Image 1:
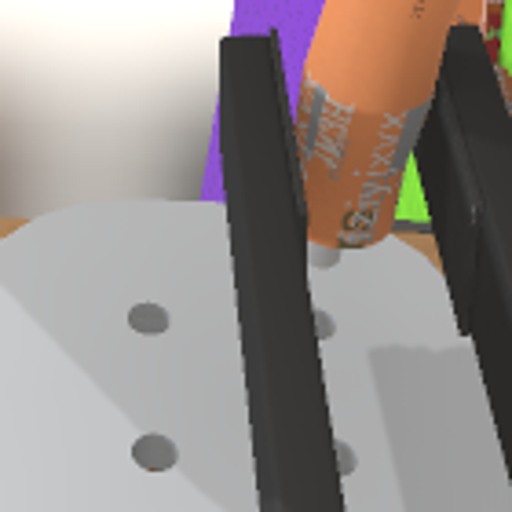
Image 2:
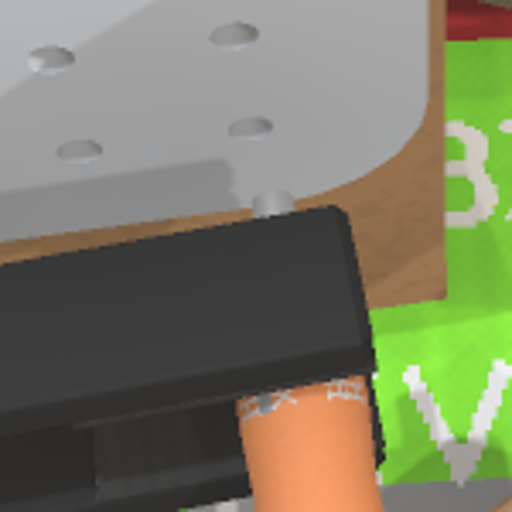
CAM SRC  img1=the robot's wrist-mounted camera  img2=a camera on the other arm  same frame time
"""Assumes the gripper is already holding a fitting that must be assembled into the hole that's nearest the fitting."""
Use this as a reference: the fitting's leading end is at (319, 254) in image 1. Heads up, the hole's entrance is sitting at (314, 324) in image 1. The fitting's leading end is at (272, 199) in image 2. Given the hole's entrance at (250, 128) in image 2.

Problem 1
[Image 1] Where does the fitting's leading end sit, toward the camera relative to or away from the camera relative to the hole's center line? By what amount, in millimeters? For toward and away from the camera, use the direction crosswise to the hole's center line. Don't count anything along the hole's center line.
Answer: away, 1.1 mm

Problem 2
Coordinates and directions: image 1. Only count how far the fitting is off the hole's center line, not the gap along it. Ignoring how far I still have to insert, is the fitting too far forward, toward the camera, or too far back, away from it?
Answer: It's too far back.

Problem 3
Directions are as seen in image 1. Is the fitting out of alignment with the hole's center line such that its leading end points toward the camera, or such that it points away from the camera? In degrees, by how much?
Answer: toward, 2 deg

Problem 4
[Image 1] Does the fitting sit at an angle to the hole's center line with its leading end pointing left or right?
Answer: left

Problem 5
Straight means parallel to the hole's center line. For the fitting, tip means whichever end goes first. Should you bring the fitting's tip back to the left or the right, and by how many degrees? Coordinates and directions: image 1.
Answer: The right, 3°
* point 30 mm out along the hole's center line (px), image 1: (364, 85)
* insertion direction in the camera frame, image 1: [-0.08, 0.78, 0.62]
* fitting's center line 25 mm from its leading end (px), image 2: (311, 458)
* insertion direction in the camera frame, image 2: [-0.16, -0.83, 0.54]
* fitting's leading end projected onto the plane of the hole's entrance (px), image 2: (263, 123)
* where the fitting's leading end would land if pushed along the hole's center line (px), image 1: (307, 314)

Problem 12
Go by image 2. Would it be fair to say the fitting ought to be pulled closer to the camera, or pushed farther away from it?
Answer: pushed

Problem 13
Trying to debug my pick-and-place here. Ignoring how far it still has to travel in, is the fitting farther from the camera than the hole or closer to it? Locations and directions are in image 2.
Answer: Closer

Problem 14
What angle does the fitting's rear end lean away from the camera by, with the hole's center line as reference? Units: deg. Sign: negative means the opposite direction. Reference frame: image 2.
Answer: 4
